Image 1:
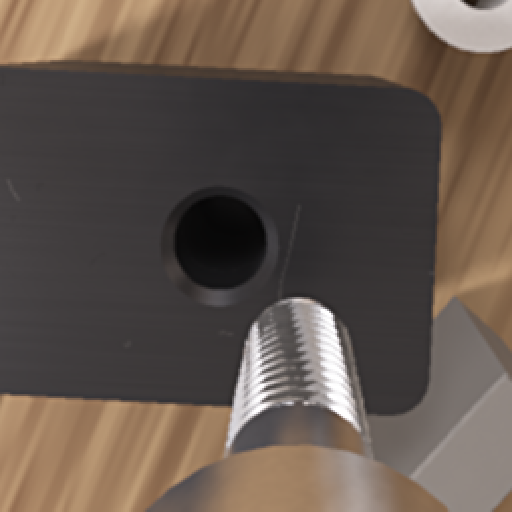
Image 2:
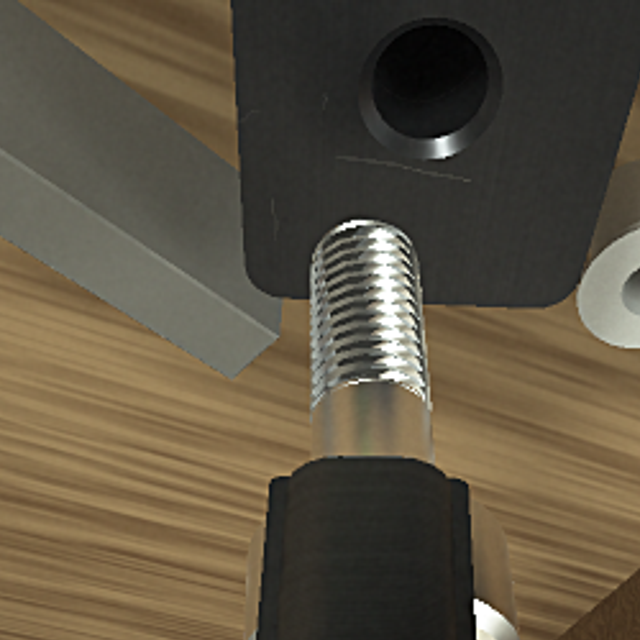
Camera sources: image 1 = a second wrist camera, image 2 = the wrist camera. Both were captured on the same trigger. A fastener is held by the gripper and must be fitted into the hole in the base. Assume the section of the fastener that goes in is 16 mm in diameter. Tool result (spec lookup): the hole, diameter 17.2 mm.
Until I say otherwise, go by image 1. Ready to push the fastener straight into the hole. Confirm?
No. Shift the fastener 14.8 mm to the left and 7.6 mm nearer to the camera. Then slide it straight in.
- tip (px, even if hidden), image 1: [298, 349]
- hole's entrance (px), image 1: [219, 246]
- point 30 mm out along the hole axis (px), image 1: [197, 310]
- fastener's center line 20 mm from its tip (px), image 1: [298, 417]
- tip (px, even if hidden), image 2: [364, 262]
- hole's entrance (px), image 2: [430, 92]
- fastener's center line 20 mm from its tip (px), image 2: [368, 356]
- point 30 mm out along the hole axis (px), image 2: [436, 222]
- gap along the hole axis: 20.4 mm
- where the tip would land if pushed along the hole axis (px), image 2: [365, 178]
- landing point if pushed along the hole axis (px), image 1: [296, 299]
